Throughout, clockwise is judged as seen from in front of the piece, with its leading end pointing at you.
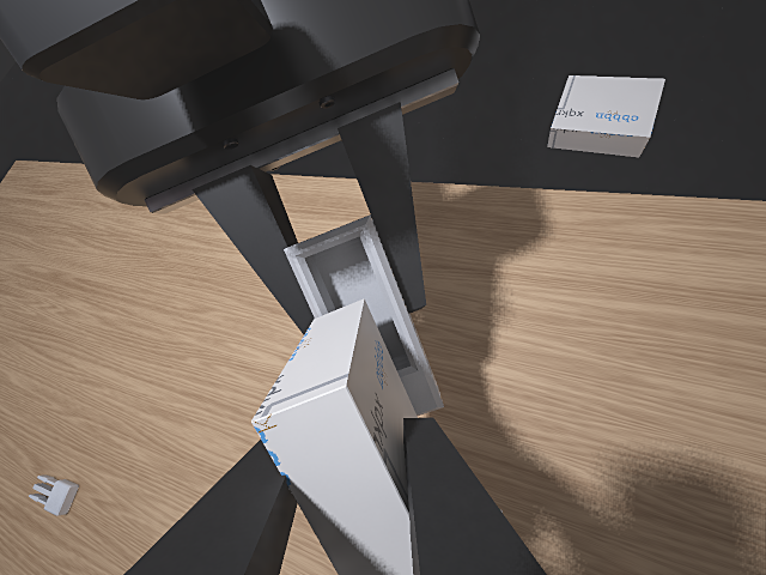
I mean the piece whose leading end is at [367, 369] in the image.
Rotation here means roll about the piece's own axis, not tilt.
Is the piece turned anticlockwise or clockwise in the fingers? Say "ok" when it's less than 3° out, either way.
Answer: Clockwise
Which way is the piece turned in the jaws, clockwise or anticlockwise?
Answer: Clockwise
